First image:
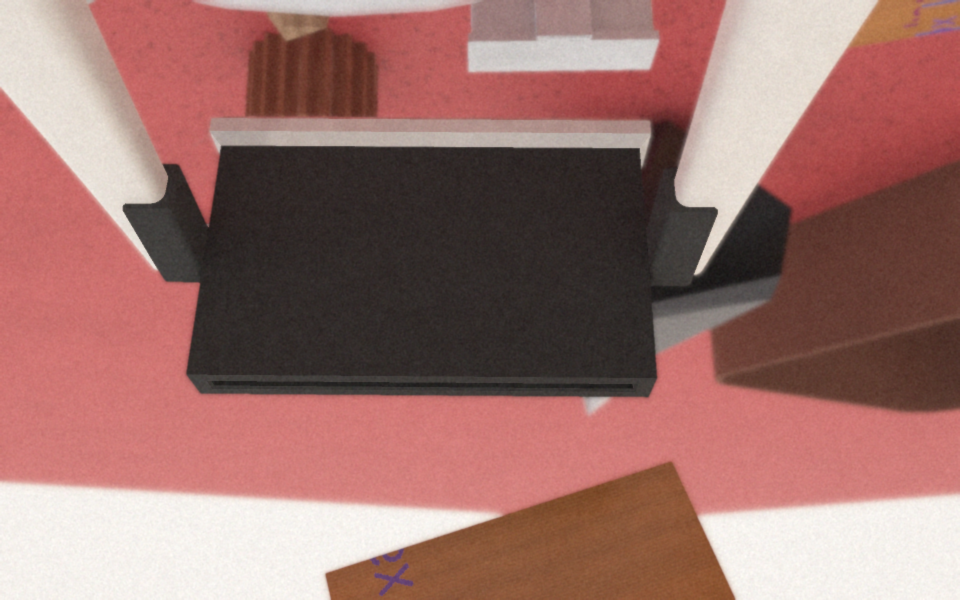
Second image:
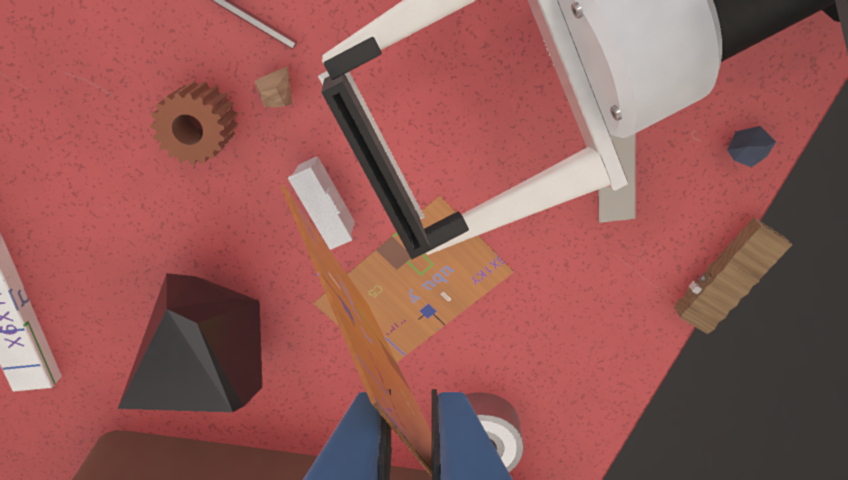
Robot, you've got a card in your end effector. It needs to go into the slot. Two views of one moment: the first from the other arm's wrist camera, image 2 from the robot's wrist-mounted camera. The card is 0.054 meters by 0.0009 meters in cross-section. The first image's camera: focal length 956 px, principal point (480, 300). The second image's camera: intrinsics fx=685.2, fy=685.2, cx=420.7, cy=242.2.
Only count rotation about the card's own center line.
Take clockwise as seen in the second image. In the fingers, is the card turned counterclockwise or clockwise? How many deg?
Counterclockwise, 24.6°
